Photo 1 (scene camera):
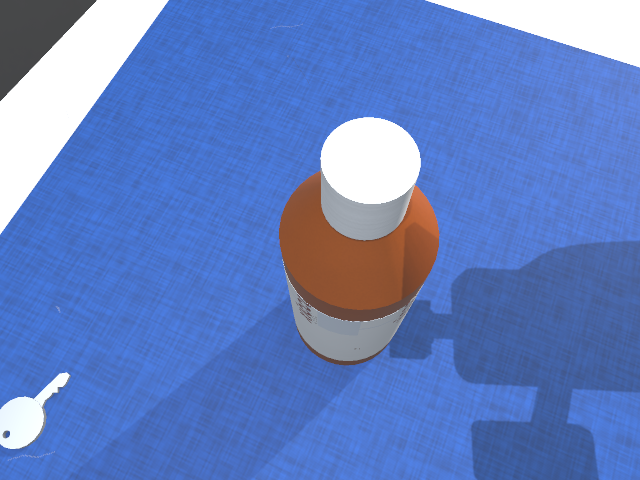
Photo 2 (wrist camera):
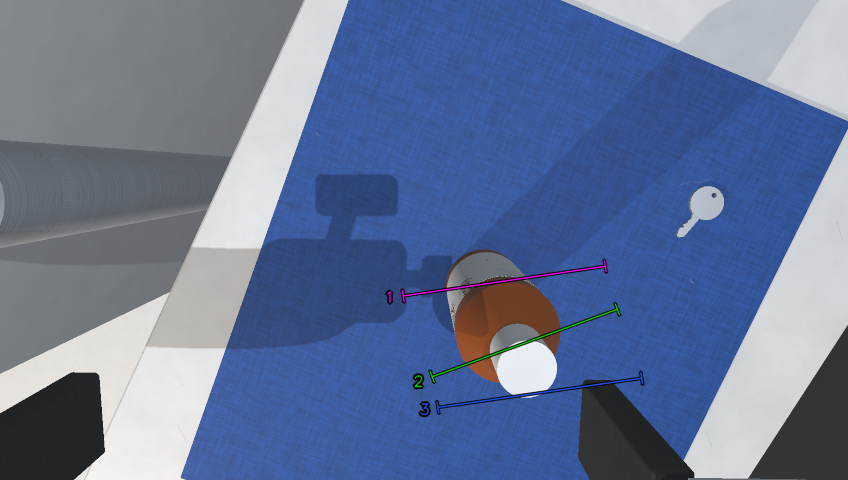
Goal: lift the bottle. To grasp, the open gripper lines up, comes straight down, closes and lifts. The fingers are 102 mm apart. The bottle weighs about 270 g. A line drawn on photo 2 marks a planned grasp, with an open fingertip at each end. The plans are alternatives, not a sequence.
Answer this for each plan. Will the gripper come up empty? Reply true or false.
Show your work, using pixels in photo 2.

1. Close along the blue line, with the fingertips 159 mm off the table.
Open fingertips: [437, 407] and [641, 378]
Way in: clear.
The fingers overlap it by 13 mm from their tips.
They only catch its edge, so the first finger pushes it aside.
Answer: true

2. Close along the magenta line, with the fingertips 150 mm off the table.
Open fingertips: [403, 295] and [605, 266]
Way in: clear.
Between the pads: nothing. They close 16 mm to the side of it.
Answer: true
